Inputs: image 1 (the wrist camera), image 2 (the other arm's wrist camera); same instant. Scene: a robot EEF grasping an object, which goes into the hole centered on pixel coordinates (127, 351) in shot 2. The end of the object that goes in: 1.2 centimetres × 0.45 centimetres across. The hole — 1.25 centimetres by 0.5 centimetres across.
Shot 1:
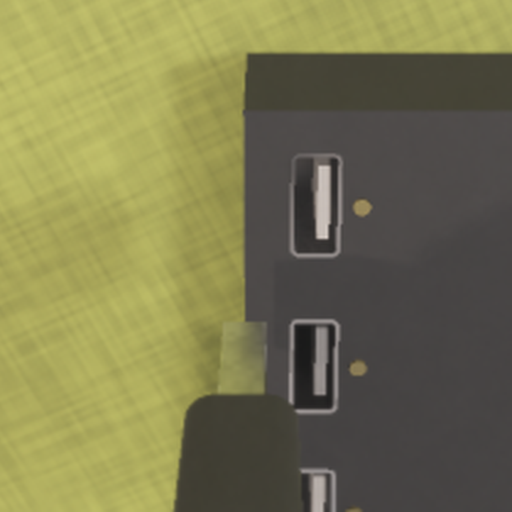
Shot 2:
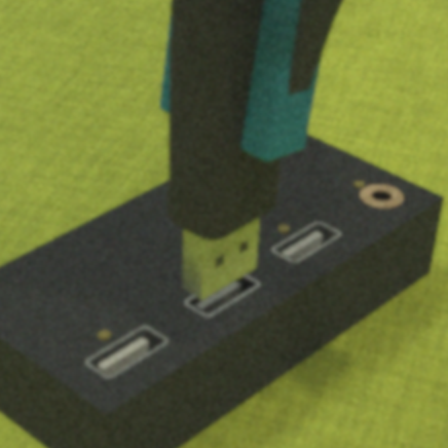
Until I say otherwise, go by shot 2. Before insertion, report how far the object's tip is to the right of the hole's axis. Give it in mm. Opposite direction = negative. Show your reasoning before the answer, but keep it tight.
Tip at (219, 278), hole at (127, 351)
Gap along the axis ≈ 12.3 mm
Pushed straight in, it lands at (216, 341)
Its miss has a component of 88.9 px to the right
Scale that way ≈ 6.34 px/mm
Offset = 88.9 / 6.34 = 14.0 mm
Answer: 14.0
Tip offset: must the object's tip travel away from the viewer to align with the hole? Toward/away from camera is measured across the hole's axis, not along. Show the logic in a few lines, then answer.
Shot 2: tip at (219, 278), hole at (127, 351)
Shot 1: tip at (245, 368), hole at (316, 206)
Let g be the gap along the axis, d the offset away from shot 2's camera, and s the offset to the right in shot 2
s ≈ 14.0 mm
In shot 2 it looks 10.9 mm out along the axis: 0.77 g + 0.64 d - 0.03 s = 10.9
In shot 1 it looks -9.1 mm across the axis (right is positive): 0.63 d - 0.78 s = -9.1
Solving: g = 12.3 mm, d = 2.9 mm
Answer: No
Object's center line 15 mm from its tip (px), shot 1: (240, 487)
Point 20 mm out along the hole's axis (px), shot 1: (326, 319)
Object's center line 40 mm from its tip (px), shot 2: (231, 29)
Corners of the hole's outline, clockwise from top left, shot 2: (86, 362), (144, 327), (166, 341), (108, 377)
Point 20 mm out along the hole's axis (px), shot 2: (125, 246)
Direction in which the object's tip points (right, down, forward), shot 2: [-0.02, 0.77, 0.64]
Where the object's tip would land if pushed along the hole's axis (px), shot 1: (247, 295)
